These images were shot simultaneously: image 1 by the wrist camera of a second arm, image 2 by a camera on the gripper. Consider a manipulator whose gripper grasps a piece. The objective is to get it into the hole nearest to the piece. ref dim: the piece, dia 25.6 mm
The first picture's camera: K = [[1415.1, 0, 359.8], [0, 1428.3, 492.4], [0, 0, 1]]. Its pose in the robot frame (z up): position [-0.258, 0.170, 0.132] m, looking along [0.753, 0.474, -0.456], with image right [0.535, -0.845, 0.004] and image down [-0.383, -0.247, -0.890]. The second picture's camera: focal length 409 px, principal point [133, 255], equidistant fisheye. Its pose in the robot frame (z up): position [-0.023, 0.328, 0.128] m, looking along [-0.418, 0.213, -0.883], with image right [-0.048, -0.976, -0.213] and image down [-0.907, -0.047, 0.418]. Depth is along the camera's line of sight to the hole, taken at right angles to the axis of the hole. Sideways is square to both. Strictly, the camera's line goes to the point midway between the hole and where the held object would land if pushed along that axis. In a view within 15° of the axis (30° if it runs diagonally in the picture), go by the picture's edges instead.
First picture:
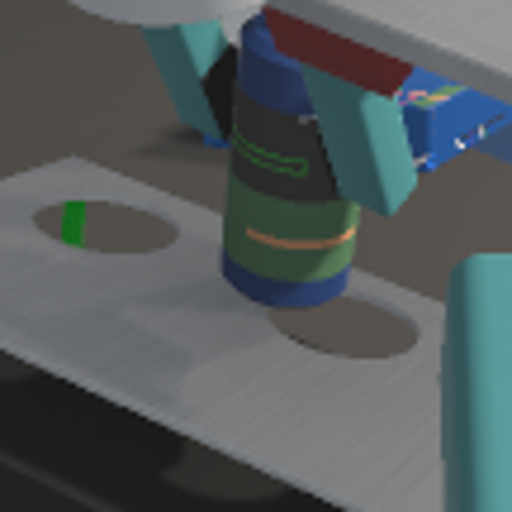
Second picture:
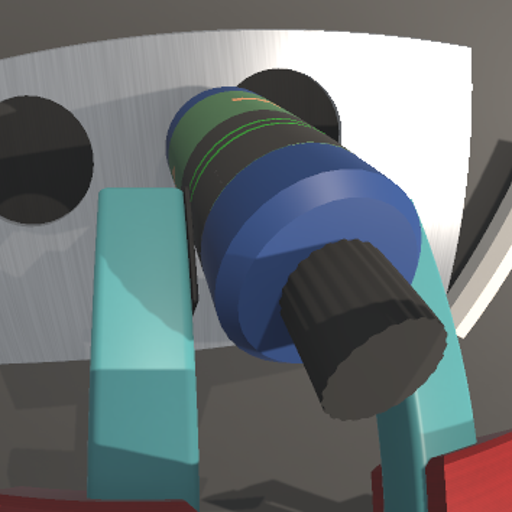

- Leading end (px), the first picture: [283, 278]
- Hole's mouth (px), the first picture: [343, 320]
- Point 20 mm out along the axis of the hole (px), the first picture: [361, 226]
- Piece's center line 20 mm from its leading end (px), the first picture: [294, 188]
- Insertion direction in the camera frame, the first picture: [-0.18, 0.83, 0.53]
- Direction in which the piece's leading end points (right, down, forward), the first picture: [-0.14, 0.75, 0.65]
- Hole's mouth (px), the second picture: [282, 135]
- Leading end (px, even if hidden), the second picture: [224, 144]
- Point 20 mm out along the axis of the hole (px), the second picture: [318, 151]
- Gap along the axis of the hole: 3.8 mm
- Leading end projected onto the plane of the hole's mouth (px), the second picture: [220, 141]
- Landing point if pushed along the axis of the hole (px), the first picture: [280, 295]

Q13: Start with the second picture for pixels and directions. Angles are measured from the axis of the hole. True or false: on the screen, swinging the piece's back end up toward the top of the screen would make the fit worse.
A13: False

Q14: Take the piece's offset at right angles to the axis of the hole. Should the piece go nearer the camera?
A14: No

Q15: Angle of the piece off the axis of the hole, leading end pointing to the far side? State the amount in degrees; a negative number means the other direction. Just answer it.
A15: -6

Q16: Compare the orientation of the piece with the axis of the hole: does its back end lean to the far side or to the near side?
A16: Far side

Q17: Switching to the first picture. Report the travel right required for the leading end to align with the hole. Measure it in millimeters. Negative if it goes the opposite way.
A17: +13.2

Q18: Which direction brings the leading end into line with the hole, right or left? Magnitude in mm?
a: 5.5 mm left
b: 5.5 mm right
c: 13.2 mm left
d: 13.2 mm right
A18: d

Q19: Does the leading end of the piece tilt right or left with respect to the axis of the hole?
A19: Right

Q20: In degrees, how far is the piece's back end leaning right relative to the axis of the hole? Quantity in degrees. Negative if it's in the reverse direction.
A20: -2
